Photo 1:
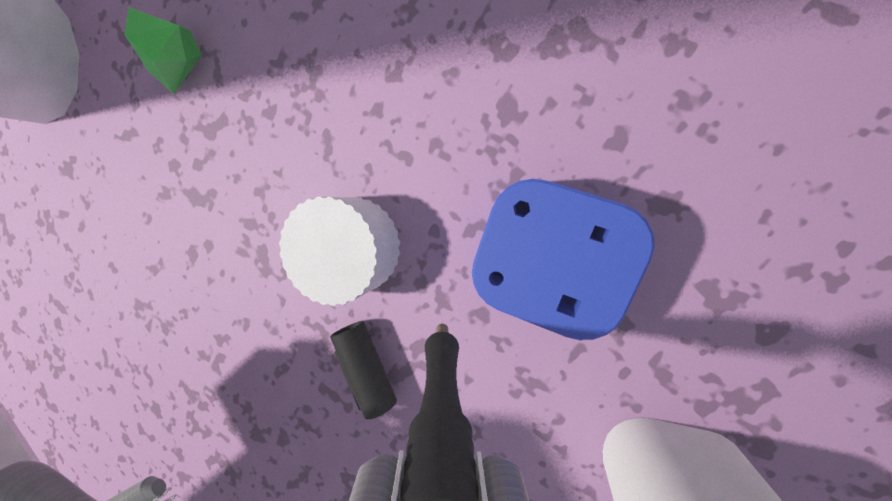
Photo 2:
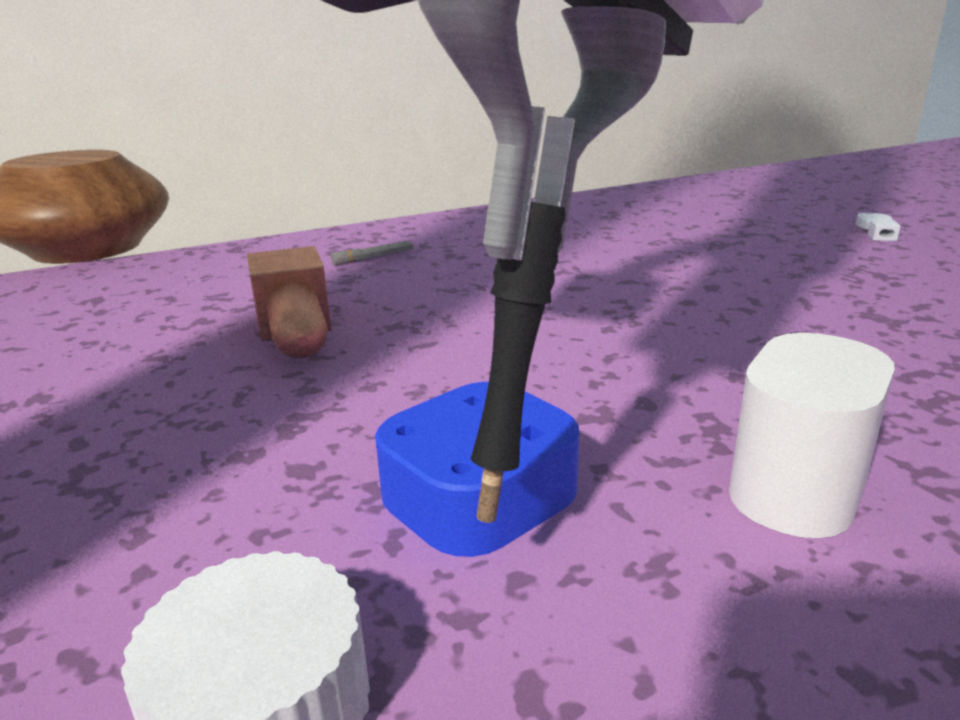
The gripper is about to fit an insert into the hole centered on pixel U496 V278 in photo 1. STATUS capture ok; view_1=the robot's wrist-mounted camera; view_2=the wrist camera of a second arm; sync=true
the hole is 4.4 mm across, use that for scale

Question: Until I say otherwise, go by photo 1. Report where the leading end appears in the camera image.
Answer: (442, 329)

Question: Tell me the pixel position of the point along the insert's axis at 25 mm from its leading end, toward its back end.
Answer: (441, 374)

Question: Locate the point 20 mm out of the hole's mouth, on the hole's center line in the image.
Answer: (487, 297)

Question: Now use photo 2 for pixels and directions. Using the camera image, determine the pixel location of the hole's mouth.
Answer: (461, 467)

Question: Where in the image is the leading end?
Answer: (486, 518)

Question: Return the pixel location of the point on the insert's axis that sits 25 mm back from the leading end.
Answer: (505, 395)

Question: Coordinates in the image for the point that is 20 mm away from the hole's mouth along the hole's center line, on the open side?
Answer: (457, 388)

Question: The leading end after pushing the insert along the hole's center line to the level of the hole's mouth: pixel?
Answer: (486, 531)

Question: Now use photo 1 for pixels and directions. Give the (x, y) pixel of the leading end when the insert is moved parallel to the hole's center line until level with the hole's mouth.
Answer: (444, 325)

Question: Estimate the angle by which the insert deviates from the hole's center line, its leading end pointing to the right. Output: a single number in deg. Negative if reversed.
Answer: -15

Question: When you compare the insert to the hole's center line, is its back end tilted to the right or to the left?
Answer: Right

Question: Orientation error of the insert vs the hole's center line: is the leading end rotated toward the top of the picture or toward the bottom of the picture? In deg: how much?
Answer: Up, 2°

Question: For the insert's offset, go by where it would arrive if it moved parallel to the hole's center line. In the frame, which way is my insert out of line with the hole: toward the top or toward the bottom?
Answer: bottom

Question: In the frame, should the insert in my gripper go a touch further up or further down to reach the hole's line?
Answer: up

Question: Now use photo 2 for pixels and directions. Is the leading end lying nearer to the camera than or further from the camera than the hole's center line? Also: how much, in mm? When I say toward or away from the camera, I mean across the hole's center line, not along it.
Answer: Nearer, 21.9 mm

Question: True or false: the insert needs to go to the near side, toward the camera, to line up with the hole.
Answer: False

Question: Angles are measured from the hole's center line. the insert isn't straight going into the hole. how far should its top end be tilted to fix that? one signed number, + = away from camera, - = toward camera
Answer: -11°

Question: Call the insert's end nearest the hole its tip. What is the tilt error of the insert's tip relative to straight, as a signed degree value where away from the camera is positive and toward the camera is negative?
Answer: -11°
